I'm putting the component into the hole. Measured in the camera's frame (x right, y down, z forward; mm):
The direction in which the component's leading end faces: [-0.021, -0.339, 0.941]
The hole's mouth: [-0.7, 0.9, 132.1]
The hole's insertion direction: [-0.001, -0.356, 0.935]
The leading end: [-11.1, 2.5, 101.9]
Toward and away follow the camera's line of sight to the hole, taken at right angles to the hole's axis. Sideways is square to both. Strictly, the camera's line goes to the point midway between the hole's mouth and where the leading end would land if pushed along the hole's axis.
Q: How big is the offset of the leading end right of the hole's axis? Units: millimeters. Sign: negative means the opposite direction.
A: -12

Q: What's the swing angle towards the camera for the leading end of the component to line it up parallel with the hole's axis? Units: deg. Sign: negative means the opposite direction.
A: 1

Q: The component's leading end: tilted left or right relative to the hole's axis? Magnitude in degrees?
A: 1 deg left

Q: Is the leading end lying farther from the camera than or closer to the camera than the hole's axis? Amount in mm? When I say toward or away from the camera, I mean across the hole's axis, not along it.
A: 8 mm closer
